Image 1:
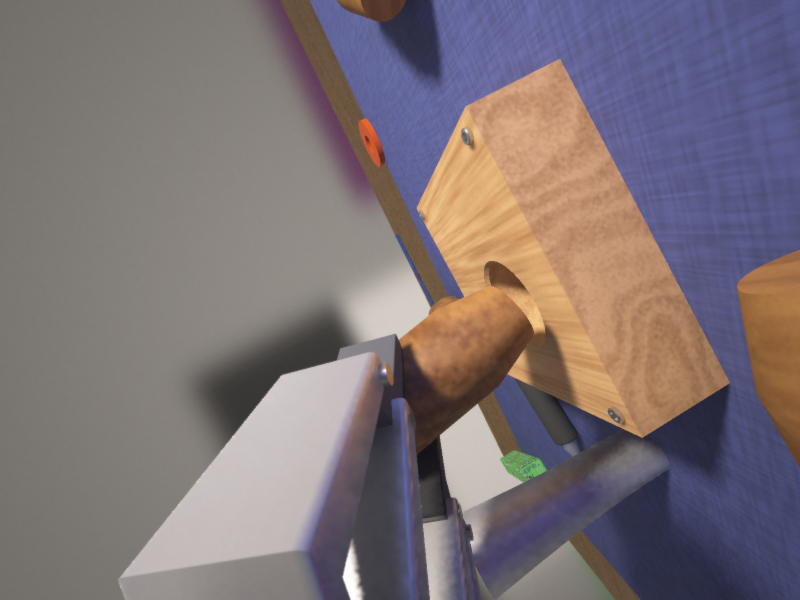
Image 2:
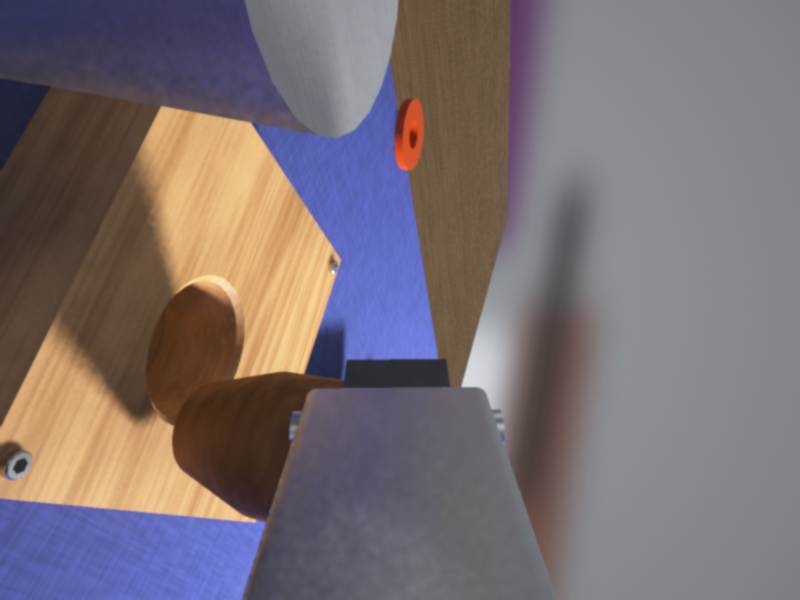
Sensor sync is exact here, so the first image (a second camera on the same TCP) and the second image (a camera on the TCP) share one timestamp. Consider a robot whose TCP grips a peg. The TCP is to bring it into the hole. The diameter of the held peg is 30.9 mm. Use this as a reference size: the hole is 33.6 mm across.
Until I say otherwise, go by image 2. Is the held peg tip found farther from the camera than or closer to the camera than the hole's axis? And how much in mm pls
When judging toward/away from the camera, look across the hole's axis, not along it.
1 mm closer
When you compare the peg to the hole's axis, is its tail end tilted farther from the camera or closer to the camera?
closer
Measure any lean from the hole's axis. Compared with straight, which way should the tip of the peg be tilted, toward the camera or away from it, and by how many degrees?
Toward the camera, 9.7°
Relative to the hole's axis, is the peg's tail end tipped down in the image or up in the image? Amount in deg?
2.3 degrees up
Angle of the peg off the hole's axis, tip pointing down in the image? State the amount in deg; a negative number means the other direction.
2.3
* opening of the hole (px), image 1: (511, 303)
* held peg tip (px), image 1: (509, 311)
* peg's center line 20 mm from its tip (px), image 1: (462, 350)
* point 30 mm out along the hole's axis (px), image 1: (443, 342)
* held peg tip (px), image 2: (208, 428)
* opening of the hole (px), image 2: (201, 350)
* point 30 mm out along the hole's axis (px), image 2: (314, 374)
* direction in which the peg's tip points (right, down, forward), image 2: [-0.90, -0.07, 0.43]
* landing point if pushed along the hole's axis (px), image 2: (177, 420)
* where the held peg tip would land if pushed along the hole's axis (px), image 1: (531, 299)
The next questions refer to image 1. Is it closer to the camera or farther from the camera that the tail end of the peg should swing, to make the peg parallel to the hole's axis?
closer
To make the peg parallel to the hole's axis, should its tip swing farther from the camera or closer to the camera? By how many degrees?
3.1 degrees farther
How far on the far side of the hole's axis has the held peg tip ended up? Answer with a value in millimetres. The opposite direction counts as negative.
-17
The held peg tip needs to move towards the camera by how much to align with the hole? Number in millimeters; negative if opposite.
-17
